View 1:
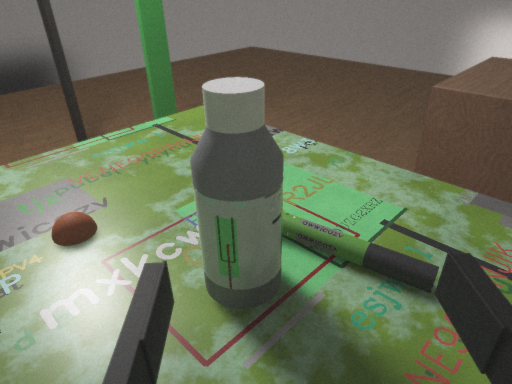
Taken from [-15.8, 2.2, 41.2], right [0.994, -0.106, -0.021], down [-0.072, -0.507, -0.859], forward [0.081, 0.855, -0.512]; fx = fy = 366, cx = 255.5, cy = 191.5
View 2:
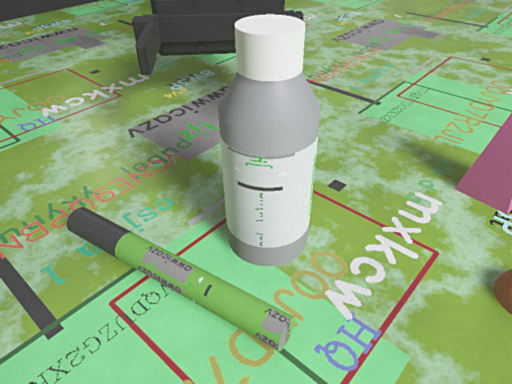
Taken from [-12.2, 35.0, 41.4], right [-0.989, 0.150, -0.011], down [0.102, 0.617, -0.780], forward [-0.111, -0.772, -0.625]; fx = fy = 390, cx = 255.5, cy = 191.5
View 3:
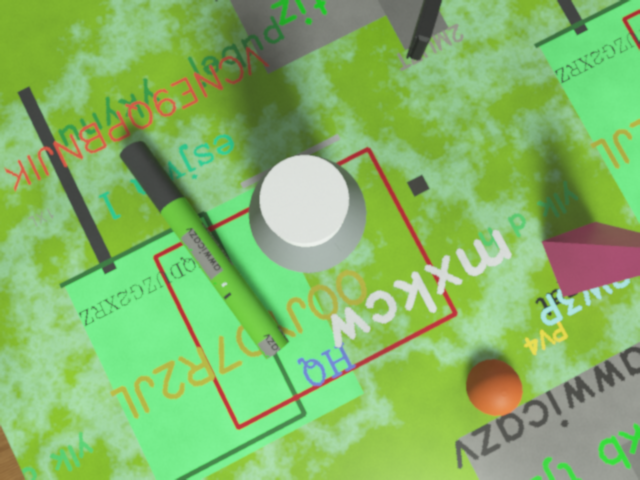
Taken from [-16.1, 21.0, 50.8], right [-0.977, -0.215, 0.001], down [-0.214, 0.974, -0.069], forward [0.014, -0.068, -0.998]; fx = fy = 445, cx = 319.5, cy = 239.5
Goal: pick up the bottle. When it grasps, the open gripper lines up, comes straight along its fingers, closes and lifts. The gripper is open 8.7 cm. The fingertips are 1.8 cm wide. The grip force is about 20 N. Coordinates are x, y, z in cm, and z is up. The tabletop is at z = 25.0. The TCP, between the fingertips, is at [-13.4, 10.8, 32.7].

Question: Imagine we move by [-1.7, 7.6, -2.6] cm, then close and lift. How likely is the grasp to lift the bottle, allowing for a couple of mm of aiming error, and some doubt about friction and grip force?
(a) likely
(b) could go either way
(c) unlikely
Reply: a

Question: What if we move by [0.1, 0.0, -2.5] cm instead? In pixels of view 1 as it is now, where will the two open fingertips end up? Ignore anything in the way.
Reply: [182, 332] and [425, 324]

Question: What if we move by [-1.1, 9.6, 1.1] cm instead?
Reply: [163, 137] and [328, 132]
